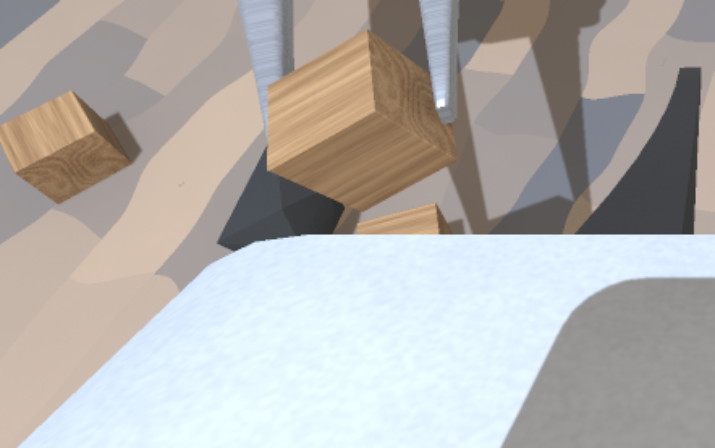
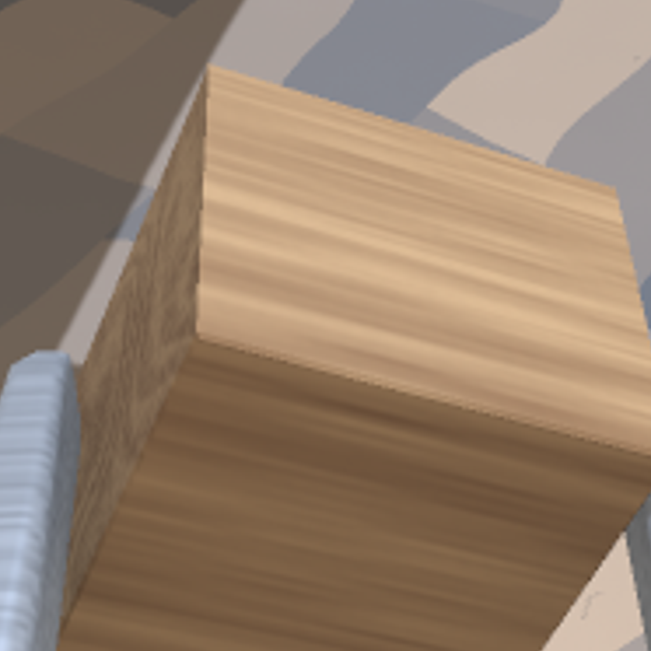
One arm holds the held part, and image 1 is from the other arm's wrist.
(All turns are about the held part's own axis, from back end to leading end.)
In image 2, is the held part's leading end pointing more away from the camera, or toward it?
away

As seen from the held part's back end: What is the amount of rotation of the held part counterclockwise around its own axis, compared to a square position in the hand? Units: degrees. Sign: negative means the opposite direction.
-23

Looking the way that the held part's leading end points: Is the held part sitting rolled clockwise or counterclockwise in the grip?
clockwise
